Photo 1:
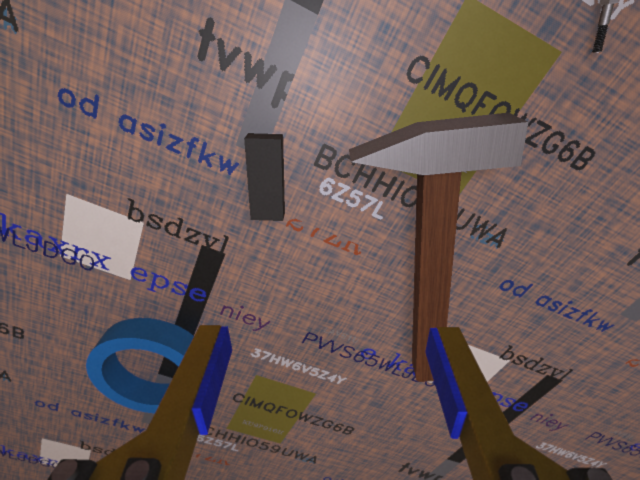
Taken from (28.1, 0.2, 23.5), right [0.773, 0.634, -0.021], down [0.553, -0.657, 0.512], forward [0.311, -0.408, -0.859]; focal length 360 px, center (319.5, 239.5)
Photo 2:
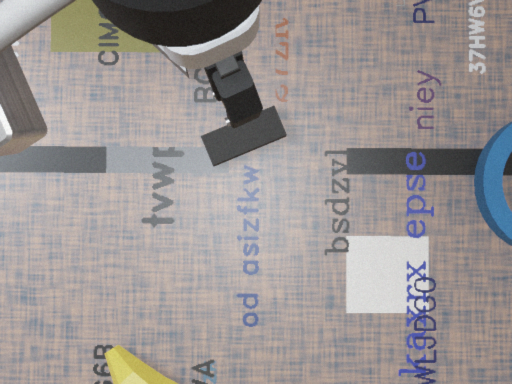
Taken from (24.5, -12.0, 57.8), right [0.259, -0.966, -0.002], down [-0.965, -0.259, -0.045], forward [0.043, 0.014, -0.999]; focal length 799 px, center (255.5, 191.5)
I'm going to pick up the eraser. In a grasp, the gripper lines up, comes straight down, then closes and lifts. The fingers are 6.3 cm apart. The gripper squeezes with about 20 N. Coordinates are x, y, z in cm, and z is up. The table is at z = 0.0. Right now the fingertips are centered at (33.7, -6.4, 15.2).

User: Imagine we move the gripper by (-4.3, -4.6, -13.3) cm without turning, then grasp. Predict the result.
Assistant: The fingers miss it, and close on air.
